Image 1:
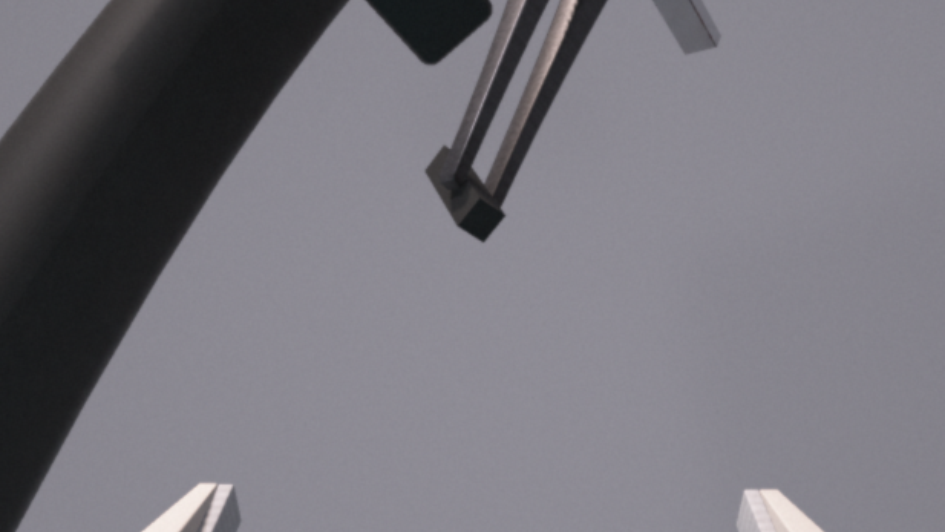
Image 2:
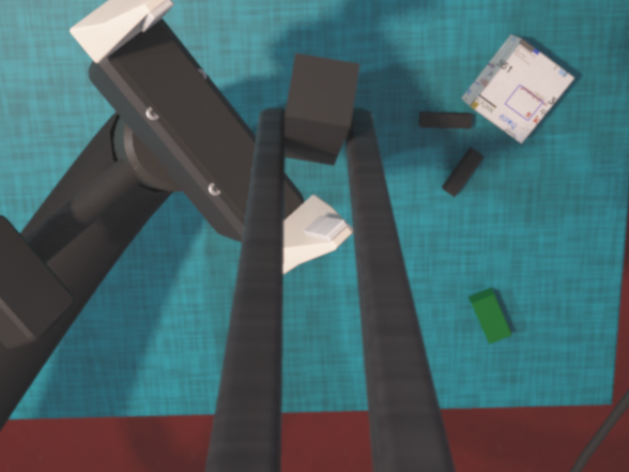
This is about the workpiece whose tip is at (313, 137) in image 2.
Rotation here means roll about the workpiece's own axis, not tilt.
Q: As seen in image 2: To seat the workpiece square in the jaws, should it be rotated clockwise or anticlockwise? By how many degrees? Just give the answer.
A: 9° anticlockwise
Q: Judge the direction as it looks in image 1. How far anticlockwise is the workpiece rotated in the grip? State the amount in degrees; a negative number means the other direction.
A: 9
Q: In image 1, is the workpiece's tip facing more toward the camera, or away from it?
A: toward
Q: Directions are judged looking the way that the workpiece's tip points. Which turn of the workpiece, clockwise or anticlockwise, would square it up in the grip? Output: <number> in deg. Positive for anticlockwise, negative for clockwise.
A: 9
